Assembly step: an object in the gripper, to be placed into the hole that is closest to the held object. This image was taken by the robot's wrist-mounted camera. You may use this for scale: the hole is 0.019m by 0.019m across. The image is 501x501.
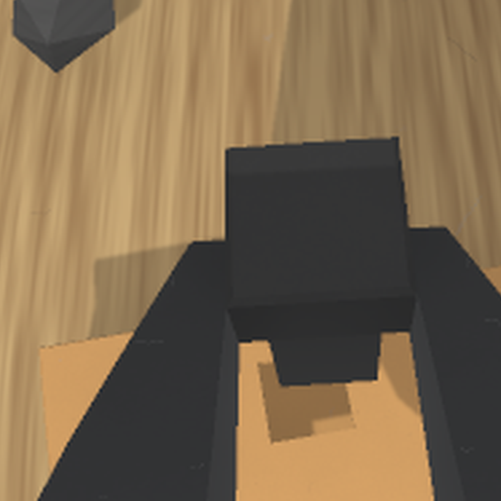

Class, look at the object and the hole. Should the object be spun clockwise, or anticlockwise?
anticlockwise

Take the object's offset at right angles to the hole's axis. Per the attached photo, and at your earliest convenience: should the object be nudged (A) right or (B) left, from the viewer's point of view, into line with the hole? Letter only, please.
B

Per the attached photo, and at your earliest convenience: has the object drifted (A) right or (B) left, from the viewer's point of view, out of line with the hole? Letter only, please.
A

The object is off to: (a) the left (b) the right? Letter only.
b

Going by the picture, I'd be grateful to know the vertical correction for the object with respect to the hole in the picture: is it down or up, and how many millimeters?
Down, 4.4 mm

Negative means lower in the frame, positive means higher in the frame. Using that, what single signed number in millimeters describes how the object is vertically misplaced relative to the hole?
+4.4 mm

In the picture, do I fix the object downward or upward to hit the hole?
Fix it downward in the picture.

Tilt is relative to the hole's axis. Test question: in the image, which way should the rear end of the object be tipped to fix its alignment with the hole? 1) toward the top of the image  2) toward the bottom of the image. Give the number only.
2

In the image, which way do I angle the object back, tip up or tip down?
Tip up
